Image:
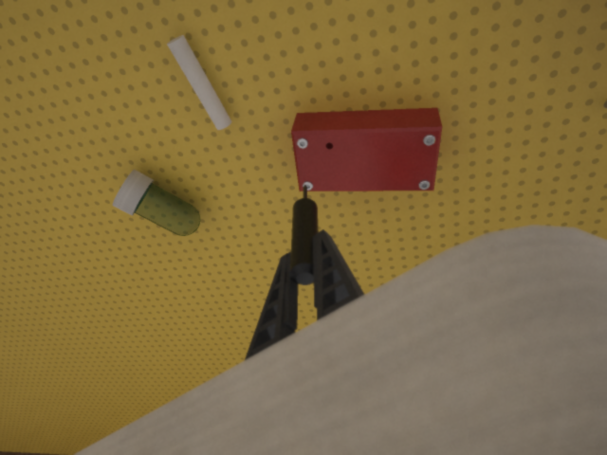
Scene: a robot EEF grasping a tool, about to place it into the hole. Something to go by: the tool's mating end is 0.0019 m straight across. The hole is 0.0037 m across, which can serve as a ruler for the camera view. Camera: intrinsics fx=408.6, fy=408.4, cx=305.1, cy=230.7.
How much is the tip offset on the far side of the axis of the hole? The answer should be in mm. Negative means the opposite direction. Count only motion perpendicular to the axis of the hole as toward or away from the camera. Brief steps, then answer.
Tip at (305, 184), hole at (329, 146)
Gap along the axis ≈ 37.3 mm
Pushed straight in, it lands at (314, 139)
Its miss has a component of 3.6 px towards the camera
Scale that way ≈ 1.81 px/mm
Offset = 3.6 / 1.81 = 2.0 mm
Answer: -2.0
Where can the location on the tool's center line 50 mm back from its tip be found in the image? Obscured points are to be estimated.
(305, 265)
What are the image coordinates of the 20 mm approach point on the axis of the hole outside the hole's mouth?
(325, 168)
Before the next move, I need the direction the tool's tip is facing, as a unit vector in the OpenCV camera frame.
[0.00, -0.61, 0.79]
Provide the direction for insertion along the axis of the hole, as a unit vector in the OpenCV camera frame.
[0.13, -0.67, 0.73]
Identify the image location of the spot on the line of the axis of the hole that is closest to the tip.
(322, 191)
